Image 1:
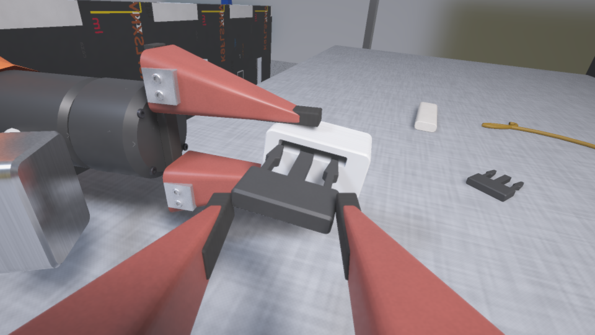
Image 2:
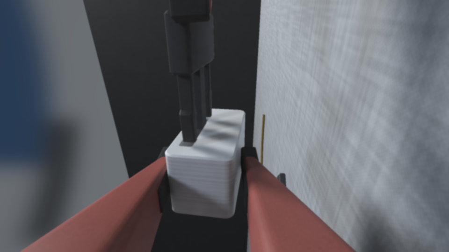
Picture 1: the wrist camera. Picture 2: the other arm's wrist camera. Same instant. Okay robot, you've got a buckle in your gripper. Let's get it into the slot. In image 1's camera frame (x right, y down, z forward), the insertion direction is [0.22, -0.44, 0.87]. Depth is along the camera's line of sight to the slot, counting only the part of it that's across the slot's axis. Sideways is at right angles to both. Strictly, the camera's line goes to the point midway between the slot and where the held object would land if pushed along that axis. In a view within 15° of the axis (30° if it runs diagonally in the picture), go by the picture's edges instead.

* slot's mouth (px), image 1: (311, 153)
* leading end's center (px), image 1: (306, 157)
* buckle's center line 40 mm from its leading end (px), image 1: (285, 201)
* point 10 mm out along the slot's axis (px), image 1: (307, 162)
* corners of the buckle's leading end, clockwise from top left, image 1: (277, 144), (338, 160), (335, 170), (275, 153)
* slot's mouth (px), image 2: (196, 128)
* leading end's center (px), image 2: (199, 126)
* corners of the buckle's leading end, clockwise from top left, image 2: (202, 114), (212, 114), (195, 142), (182, 141)
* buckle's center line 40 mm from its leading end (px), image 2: (193, 34)
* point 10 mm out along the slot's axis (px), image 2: (195, 108)
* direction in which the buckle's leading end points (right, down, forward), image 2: [0.00, 0.92, 0.40]
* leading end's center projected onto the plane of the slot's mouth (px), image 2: (199, 130)
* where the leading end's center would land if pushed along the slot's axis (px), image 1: (307, 155)

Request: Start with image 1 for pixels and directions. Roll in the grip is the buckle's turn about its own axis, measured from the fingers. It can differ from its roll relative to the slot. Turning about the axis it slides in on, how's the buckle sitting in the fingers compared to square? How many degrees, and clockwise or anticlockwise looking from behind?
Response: 12 degrees clockwise

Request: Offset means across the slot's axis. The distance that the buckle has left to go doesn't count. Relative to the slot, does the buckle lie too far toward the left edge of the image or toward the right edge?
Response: It lies too far toward the left edge.

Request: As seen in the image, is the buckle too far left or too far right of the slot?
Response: Too far left

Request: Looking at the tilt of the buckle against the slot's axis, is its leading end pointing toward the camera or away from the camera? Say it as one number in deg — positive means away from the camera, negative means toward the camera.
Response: 0

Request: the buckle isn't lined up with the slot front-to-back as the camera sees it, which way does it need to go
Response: forward, toward the camera

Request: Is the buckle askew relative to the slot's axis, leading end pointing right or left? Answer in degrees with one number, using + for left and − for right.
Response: 0

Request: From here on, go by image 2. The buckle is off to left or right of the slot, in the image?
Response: Right
